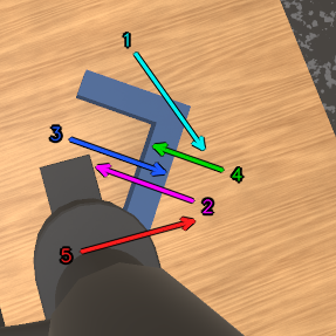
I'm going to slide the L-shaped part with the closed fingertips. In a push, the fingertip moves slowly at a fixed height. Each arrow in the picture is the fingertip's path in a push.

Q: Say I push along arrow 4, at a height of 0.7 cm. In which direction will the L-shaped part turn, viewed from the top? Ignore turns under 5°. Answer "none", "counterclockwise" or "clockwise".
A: none
